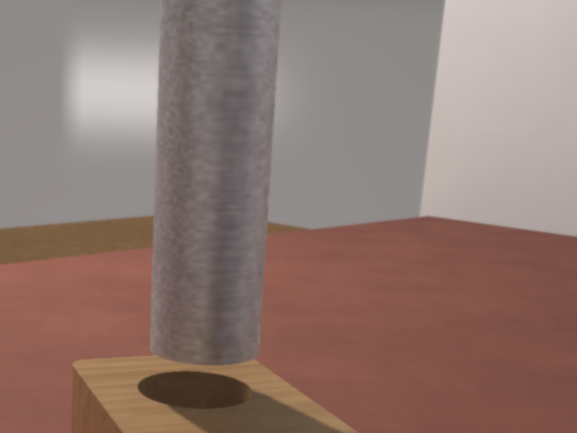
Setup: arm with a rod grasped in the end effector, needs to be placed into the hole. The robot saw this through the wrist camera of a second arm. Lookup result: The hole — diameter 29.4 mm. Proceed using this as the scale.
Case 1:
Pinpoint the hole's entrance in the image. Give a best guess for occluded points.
(194, 388)
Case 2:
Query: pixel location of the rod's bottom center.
(204, 349)
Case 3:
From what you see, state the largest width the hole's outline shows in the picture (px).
115
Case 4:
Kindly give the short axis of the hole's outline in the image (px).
37
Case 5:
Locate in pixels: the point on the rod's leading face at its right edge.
(258, 352)
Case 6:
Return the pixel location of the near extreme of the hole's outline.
(193, 408)
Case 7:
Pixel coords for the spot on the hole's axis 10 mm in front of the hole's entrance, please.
(196, 351)
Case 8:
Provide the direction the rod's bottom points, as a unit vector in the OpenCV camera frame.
[-0.02, 0.97, 0.25]
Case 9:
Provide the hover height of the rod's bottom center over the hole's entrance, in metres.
0.011
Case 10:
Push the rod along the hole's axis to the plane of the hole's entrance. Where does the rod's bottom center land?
(201, 391)
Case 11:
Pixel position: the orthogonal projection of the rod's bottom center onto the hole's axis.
(197, 347)
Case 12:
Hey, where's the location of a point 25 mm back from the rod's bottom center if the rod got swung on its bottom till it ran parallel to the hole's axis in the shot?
(209, 250)
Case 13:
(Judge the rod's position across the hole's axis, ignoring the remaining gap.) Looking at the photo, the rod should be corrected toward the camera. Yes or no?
No
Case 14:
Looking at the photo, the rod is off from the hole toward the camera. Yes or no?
Yes
